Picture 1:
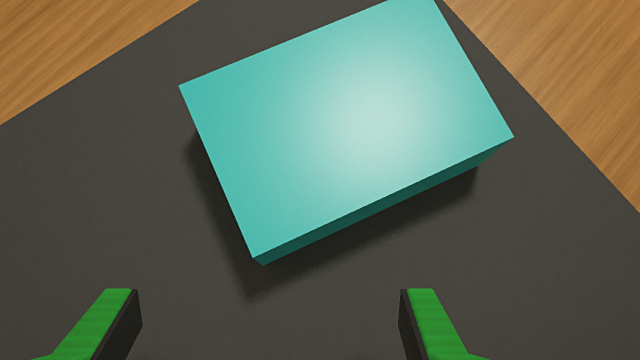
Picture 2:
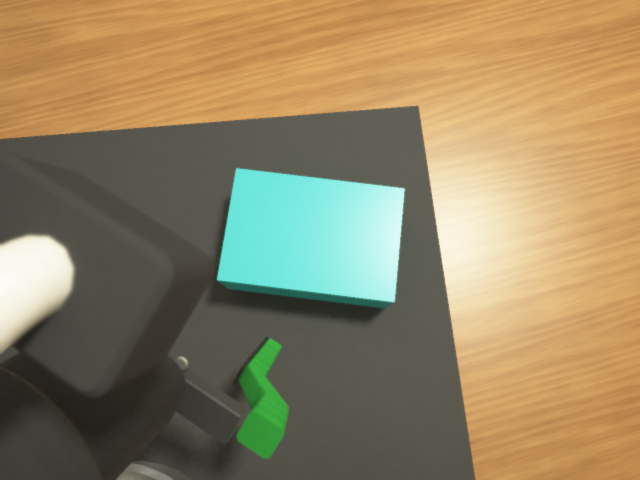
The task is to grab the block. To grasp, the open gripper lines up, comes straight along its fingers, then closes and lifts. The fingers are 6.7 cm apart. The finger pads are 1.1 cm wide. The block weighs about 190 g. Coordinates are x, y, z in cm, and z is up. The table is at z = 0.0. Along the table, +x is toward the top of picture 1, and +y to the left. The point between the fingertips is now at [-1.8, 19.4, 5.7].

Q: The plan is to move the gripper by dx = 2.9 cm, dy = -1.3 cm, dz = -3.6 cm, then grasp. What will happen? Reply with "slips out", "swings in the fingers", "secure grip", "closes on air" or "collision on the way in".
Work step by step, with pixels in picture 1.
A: Open fingertips: [221, 218] and [414, 218]
Their height above the table: 2.2 cm
Way in: clear.
The fingers overlap it by 1.9 cm from their tips.
They meet a corner or a slope.
That's too steep for friction to hold.
Answer: slips out
